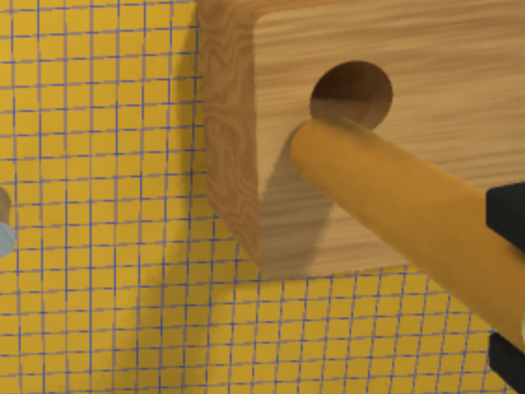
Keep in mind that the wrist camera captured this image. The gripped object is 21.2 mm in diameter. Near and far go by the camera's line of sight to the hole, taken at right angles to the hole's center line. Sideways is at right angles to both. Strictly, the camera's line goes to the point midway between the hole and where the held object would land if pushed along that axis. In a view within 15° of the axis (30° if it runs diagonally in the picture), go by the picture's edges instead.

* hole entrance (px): (351, 100)
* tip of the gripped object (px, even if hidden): (325, 148)
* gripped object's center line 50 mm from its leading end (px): (417, 208)
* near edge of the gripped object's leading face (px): (300, 131)
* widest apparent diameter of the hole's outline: 87 px
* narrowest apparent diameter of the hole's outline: 74 px
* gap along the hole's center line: 0.0031 m
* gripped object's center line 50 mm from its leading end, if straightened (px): (429, 229)
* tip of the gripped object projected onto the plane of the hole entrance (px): (320, 144)
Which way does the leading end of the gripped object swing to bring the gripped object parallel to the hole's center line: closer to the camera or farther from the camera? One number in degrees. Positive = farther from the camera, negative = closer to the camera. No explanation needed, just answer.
-6
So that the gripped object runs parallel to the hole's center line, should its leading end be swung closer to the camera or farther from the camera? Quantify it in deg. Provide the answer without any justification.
closer, 6°
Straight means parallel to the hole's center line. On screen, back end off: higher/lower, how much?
Higher, 3°
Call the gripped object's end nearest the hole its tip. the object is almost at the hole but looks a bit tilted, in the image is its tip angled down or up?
its tip is angled down.
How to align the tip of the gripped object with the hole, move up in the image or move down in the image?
up
